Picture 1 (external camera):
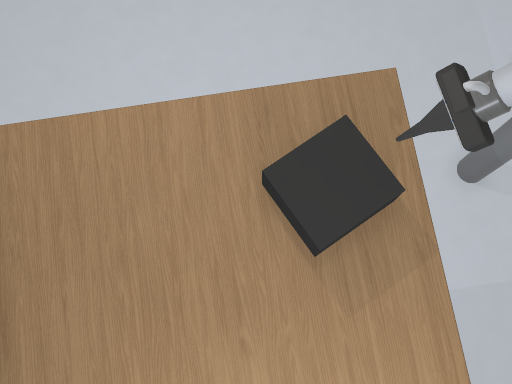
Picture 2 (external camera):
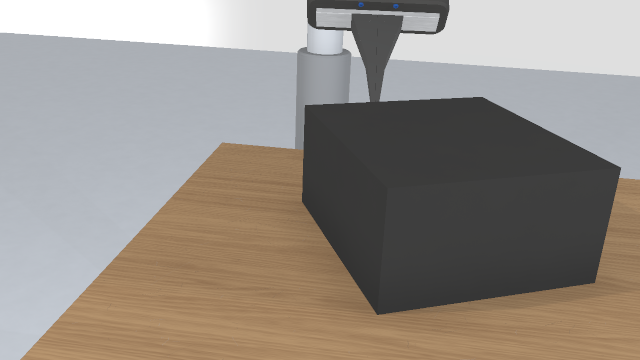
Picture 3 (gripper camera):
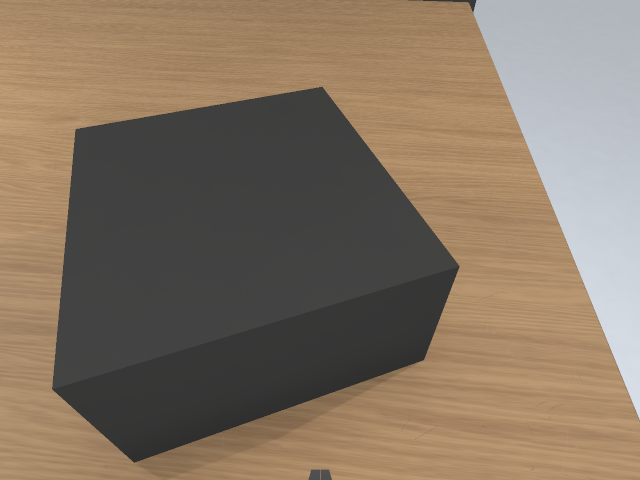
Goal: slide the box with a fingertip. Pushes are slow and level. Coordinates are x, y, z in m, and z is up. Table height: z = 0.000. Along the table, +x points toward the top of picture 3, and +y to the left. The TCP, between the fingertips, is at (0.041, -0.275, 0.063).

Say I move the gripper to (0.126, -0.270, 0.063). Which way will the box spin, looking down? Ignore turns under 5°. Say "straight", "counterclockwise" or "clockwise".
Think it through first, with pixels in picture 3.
The push goes from (320, 477) to (310, 282).
In picture 3, it goes mostly up.
The center of mass is at (244, 241). Projected to the push's height, it's at (240, 217).
The push's line passes right of the center of mass.
Pushing up, right of the center of mass, turns it counterclockwise.
Answer: counterclockwise

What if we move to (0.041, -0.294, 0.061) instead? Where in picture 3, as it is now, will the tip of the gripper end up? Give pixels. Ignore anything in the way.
(372, 478)
